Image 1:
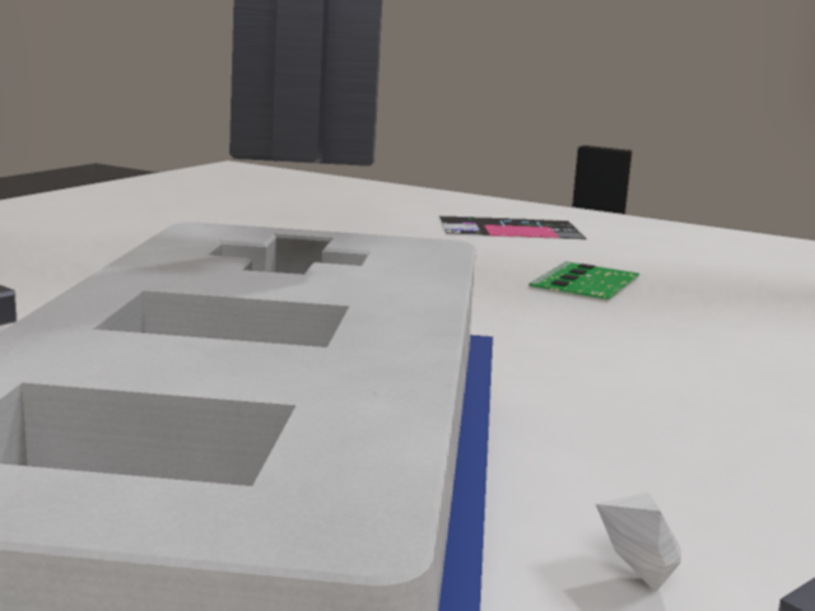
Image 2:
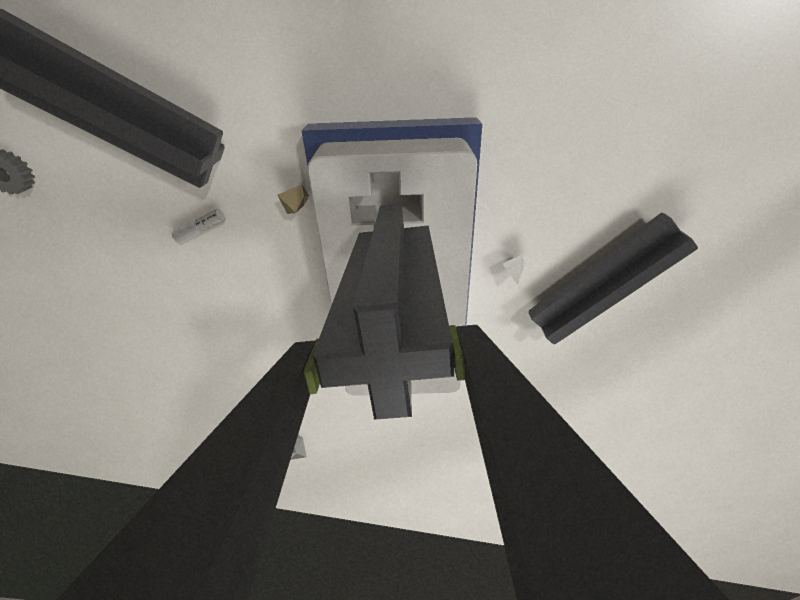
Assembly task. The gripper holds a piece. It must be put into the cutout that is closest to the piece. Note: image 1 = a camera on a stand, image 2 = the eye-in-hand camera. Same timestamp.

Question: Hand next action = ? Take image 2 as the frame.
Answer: Swing the piece's back end 9° farther from the camera, pivoting on its leading end. Turn it 4° clockwise, as seen from its back end. Shift the piece 6.0 mm left and 5.9 mm closer to the camera. Then push it straight in.
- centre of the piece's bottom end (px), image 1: (303, 162)
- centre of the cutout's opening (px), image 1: (288, 252)
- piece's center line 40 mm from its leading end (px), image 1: (308, 19)
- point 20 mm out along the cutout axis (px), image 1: (289, 186)
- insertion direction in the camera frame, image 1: [-0.05, 0.96, 0.28]
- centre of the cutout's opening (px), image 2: (386, 209)
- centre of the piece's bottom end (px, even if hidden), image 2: (394, 238)
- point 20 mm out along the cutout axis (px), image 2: (385, 222)
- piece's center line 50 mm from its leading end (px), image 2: (392, 270)
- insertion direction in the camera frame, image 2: [-0.01, -0.58, 0.82]
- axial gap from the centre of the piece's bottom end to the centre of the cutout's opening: 28.3 mm
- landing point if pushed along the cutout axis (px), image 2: (395, 219)
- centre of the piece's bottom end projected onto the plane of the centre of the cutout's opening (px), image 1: (301, 258)
